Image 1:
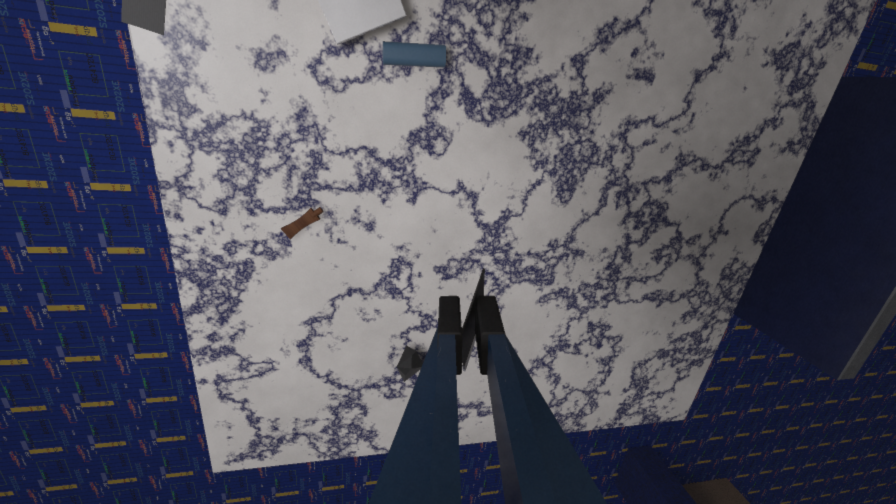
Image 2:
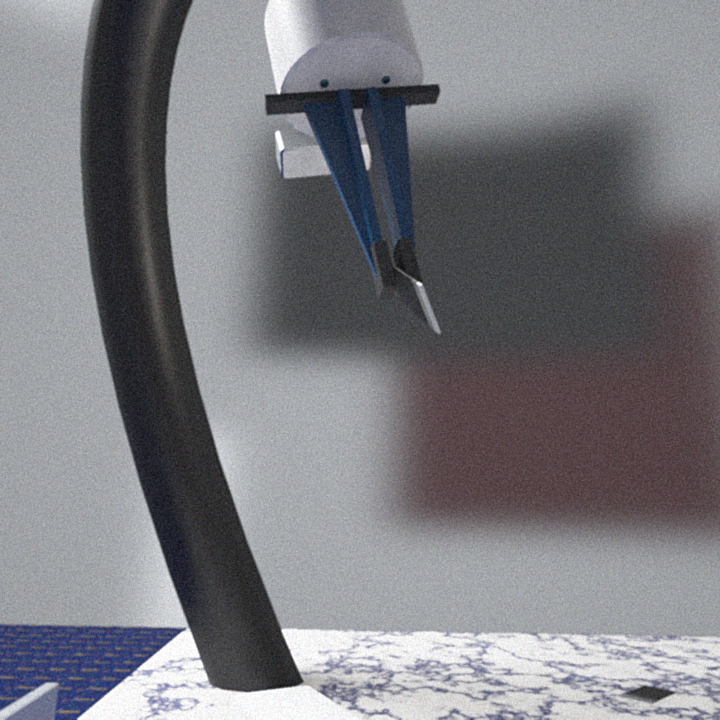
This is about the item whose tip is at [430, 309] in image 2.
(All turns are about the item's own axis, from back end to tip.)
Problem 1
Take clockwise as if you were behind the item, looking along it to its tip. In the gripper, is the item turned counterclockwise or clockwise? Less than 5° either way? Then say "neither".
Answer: Clockwise

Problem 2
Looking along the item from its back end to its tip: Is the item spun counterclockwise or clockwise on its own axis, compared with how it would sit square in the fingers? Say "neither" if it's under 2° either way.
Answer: Clockwise

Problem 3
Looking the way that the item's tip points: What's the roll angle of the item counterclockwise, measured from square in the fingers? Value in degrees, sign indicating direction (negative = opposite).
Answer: -20

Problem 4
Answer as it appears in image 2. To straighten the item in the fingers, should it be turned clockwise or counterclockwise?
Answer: Clockwise
